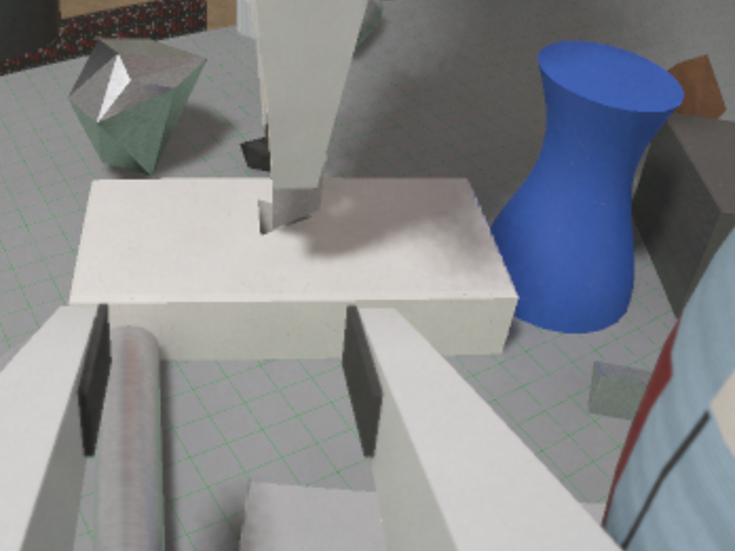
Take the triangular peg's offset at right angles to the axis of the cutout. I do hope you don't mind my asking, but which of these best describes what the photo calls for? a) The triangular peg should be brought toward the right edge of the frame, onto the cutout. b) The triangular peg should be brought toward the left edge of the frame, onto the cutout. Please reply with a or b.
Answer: b
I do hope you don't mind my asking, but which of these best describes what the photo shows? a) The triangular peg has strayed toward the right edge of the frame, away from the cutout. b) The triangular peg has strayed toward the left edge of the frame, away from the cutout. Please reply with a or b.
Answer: a
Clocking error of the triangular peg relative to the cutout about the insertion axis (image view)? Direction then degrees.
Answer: CW 8.1 deg
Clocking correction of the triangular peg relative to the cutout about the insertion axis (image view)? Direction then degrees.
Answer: CCW 8.1 deg
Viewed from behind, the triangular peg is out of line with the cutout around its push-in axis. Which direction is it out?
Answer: Clockwise
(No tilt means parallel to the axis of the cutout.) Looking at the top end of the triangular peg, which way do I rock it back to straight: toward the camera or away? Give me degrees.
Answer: Away from the camera, 28.8°
